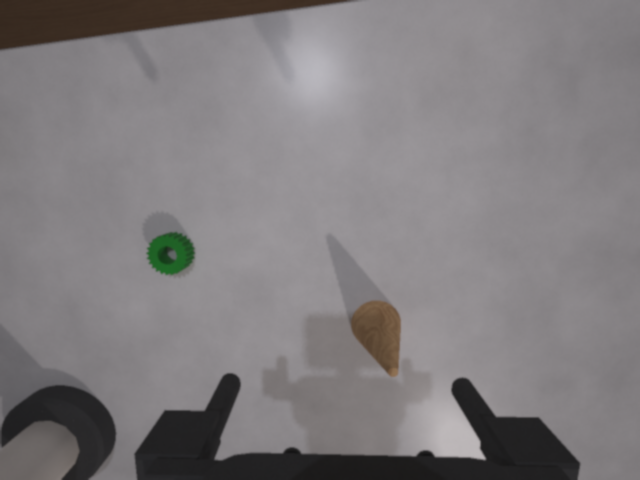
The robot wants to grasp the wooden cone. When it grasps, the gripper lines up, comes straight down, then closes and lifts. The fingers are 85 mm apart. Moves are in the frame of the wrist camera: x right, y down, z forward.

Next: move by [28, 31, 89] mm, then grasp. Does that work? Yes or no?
No
